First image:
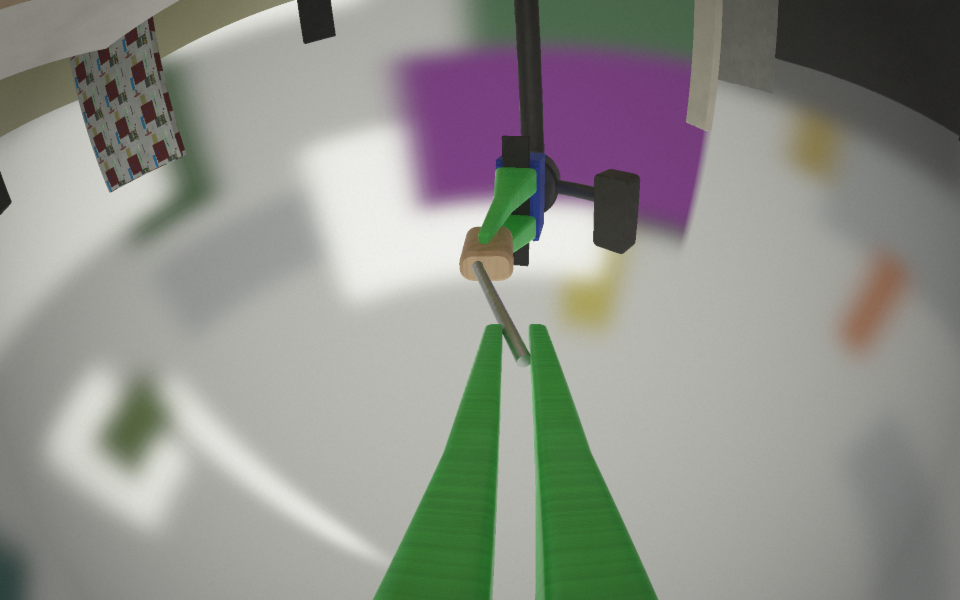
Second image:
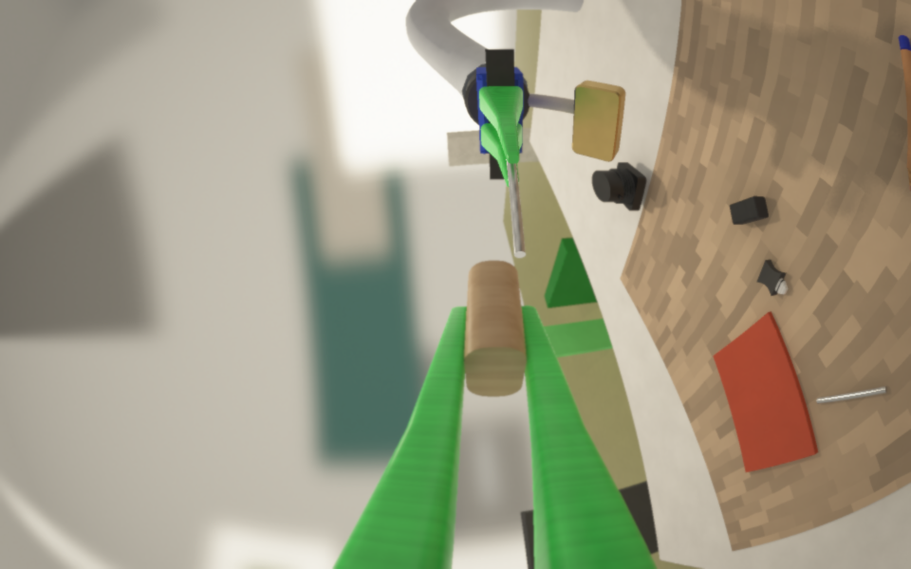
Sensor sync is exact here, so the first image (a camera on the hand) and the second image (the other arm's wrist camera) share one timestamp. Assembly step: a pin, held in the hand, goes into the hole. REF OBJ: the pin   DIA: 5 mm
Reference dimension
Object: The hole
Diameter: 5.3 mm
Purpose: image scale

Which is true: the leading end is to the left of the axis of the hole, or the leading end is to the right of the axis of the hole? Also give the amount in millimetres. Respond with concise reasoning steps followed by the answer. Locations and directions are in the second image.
Leading end at (519, 254), hole at (496, 293)
Gap along the axis ≈ 22.2 mm
Pushed straight in, it lands at (524, 290)
Its miss has a component of 28.0 px to the right
Scale that way ≈ 2.58 px/mm
Offset = 28.0 / 2.58 = 10.9 mm
=> right, 10.9 mm

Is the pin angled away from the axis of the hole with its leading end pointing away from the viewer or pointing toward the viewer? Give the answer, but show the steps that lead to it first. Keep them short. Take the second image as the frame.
Leading end at (519, 254)
50 mm back along its center line: (512, 176)
If it were straight, that would be at (511, 198)
The difference has a component of 23.2 px toward the viewer
At about 1.64 px/mm, that's 23.2 / 1.64 = 14.1 mm
Its rear end leans asin(14.1 / 50) = 16° that way, so its leading end points away from the viewer
=> away

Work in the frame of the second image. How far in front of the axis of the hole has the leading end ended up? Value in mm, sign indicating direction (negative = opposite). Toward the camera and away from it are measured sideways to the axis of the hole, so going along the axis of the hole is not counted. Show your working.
The second image: leading end at (519, 254), hole at (496, 293)
The first image: leading end at (477, 266), hole at (478, 265)
Let g be the gap along the axis, d the offset away from the second image's camera, and s the offset to the right in the second image
s ≈ 10.8 mm
In the second image it looks 16.6 mm out along the axis: 0.71 g - 0.7 d + 0.04 s = 16.6
In the first image it looks -0.4 mm across the axis (right is positive): -1.0 d - 0.09 s = -0.4
Solving: g = 22.2 mm, d = -0.6 mm
=> 0.6

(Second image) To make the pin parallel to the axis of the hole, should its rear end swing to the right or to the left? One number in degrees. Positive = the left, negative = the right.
2

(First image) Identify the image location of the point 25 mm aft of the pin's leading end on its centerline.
(490, 293)

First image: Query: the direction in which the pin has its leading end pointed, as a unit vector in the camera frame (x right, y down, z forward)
[-0.22, -0.51, 0.83]

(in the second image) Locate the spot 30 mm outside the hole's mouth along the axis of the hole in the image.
(494, 246)

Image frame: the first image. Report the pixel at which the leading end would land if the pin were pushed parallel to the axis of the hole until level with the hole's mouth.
(480, 246)
